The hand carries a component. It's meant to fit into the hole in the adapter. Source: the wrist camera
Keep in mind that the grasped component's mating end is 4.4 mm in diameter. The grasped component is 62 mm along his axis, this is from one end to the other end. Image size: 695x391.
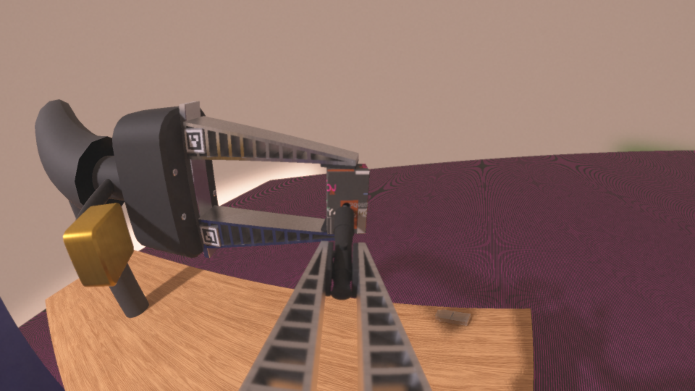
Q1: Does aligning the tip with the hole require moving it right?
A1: yes
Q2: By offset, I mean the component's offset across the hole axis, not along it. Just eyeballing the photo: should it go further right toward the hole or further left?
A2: It should go further right.
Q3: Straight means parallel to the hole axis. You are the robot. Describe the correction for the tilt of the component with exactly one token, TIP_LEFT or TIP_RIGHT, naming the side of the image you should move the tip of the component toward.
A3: TIP_LEFT
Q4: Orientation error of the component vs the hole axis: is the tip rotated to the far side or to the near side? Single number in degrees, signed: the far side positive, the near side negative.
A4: -10
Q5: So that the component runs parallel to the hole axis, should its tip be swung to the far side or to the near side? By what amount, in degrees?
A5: far side, 10°
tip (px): [344, 208]
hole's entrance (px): [346, 206]
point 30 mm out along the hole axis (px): [352, 231]
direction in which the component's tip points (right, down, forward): [0.02, -0.58, 0.81]
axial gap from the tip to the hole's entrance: 2 mm
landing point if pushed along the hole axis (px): [344, 207]
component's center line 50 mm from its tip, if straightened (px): [355, 256]
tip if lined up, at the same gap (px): [346, 207]
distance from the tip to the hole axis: 1 mm
